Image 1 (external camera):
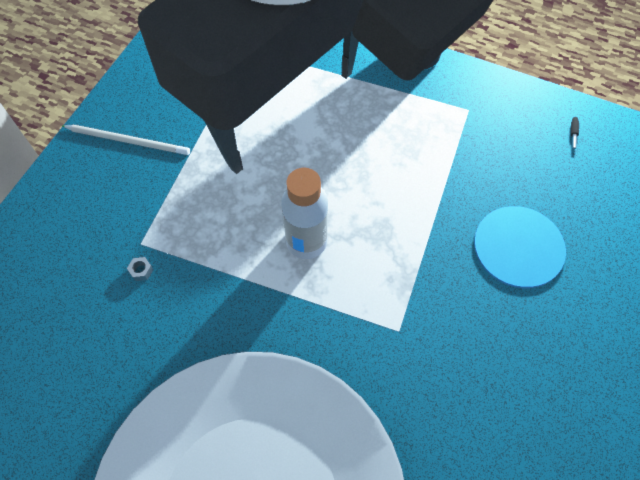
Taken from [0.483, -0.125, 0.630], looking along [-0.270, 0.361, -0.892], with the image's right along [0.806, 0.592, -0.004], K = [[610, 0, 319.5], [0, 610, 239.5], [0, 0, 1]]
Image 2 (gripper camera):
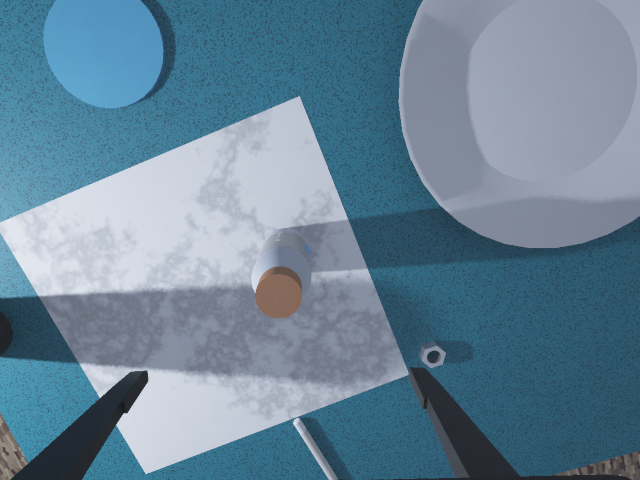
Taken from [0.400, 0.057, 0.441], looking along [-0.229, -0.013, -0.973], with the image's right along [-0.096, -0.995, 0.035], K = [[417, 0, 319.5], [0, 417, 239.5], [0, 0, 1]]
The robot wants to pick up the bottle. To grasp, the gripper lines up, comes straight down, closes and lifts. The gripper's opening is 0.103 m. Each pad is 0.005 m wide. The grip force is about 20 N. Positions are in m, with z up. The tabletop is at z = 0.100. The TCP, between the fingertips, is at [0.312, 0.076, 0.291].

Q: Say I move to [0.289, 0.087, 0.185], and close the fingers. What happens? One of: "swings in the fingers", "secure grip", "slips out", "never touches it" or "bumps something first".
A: never touches it

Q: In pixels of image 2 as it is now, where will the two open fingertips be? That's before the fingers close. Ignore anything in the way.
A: [198, 320] and [355, 319]
